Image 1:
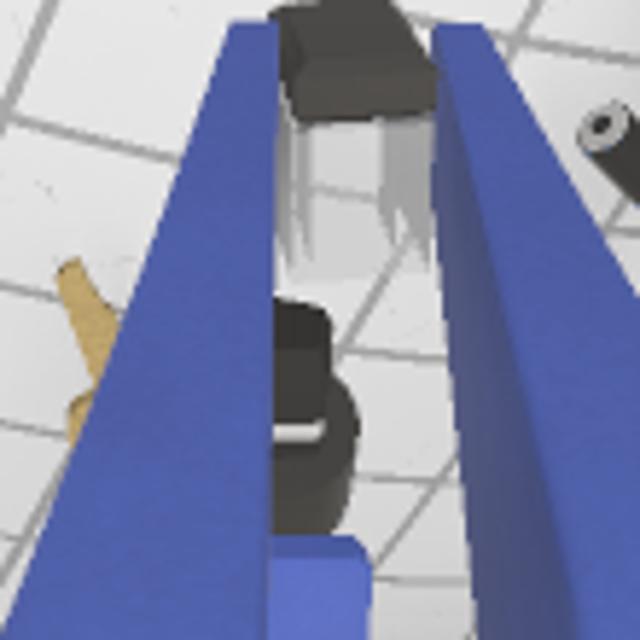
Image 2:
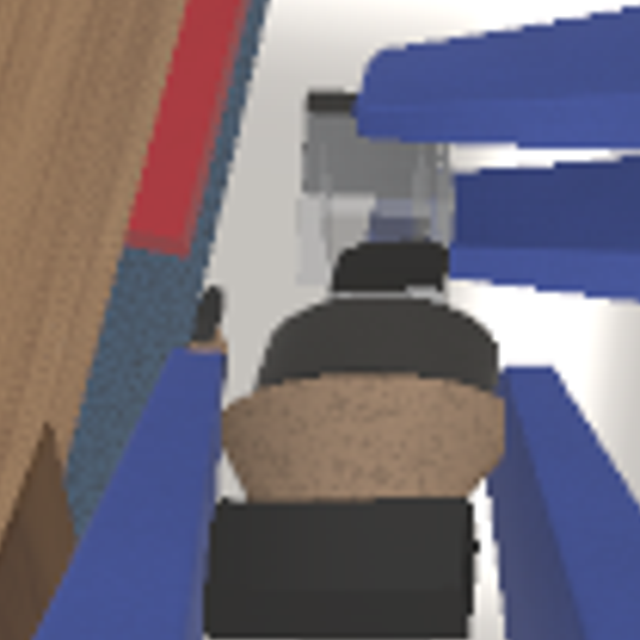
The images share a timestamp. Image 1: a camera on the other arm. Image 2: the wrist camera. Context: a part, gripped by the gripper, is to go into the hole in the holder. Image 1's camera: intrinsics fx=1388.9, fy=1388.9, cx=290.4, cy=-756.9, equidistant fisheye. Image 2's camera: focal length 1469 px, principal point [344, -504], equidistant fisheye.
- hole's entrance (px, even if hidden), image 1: [344, 235]
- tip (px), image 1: [295, 324]
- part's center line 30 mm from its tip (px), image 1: [278, 499]
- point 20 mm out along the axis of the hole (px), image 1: [340, 384]
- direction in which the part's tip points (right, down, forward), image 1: [0.06, -1.00, 0.01]
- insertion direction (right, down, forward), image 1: [0.01, -0.99, 0.15]
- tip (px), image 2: [399, 262]
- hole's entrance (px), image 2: [374, 245]
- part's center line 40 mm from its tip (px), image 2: [346, 532]
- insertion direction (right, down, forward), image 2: [0.00, -0.14, 0.99]
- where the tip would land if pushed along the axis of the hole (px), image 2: [396, 209]
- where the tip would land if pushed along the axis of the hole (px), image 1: [295, 249]
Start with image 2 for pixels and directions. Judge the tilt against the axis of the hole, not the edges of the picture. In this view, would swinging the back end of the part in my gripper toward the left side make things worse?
Yes
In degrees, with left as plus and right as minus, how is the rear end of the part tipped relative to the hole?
+8°
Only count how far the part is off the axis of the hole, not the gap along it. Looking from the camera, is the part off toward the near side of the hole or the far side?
Near side
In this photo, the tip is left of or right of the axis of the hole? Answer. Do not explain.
right
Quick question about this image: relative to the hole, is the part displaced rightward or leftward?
It's displaced rightward.
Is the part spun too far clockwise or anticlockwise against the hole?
anticlockwise
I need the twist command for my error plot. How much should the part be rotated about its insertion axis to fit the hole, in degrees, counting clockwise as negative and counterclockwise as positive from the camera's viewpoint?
-13°
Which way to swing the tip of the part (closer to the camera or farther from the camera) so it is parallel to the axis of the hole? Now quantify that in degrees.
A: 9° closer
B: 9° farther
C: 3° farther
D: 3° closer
D
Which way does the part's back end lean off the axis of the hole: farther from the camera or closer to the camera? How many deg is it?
closer, 3°
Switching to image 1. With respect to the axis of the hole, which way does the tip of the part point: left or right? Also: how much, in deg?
right, 3°
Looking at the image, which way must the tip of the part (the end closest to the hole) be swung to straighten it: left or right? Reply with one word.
left
